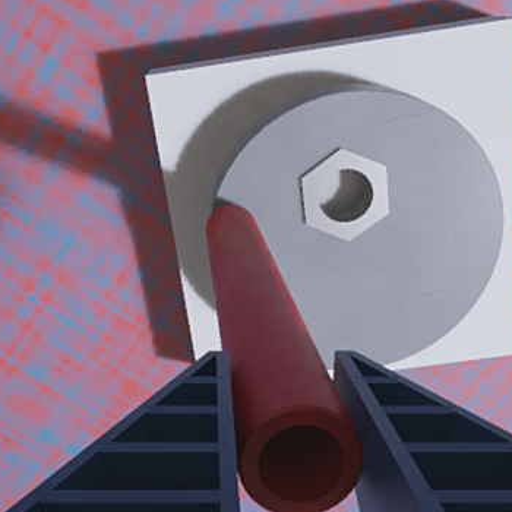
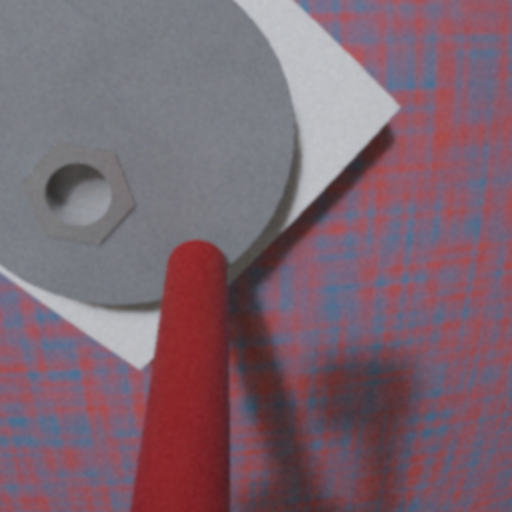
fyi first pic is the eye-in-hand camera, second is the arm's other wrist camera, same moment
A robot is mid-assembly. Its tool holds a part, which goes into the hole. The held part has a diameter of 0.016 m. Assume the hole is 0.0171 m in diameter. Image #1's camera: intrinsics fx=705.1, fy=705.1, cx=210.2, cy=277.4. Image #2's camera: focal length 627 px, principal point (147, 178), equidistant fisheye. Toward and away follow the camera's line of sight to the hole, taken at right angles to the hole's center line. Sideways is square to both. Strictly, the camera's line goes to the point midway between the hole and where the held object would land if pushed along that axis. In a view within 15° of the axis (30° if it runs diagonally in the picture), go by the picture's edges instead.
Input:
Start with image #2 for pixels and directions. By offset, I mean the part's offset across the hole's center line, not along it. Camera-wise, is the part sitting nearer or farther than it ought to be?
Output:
farther

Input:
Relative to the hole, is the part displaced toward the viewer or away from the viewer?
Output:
Away from the viewer

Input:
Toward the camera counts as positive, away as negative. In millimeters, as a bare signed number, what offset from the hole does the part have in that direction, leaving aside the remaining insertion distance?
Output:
-18.3

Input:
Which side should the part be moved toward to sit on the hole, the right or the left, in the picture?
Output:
left

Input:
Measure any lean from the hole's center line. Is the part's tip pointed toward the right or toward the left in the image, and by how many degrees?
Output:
Toward the right, 5.3°

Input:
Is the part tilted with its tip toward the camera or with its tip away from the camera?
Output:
It's tilted 2.2° with its tip toward the camera.

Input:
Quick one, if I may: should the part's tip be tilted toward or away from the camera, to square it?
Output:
Away

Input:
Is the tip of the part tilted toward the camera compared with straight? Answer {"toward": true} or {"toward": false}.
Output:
{"toward": true}
